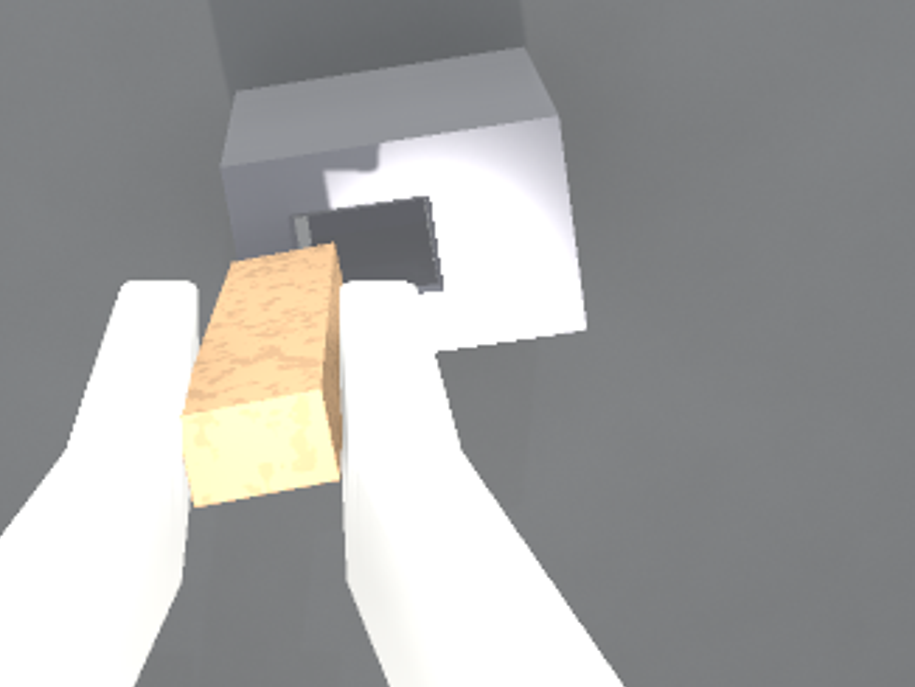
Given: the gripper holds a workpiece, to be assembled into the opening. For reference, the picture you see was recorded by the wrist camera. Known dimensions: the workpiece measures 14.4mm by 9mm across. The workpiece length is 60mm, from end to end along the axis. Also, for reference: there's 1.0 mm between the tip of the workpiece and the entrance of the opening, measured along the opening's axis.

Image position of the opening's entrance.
(366, 253)
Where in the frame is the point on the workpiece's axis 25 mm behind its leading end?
(279, 339)
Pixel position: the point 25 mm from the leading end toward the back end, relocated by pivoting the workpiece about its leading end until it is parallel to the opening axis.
(284, 372)
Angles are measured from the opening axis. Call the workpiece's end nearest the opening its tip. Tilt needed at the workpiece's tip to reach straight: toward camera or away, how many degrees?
Toward, 9.6°
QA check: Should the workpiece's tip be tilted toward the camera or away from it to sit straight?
The tip should be tilted 9.6° toward the camera.
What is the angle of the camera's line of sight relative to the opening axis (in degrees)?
23.4
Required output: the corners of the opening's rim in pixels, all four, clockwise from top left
(293, 220), (425, 200), (438, 286), (309, 305)
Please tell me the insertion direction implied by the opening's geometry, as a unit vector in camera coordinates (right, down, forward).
[0.02, -0.23, 0.97]
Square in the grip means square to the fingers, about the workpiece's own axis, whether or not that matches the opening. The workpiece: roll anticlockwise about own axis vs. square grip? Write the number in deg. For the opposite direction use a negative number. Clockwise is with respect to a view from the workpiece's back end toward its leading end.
12.1
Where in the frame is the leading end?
(289, 284)
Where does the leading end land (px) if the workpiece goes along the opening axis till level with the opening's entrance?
(290, 281)
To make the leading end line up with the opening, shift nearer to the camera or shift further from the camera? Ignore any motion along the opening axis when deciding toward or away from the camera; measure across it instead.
nearer
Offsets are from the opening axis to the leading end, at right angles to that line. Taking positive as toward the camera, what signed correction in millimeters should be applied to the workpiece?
+4.2 mm
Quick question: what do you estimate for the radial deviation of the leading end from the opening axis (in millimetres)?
11.3
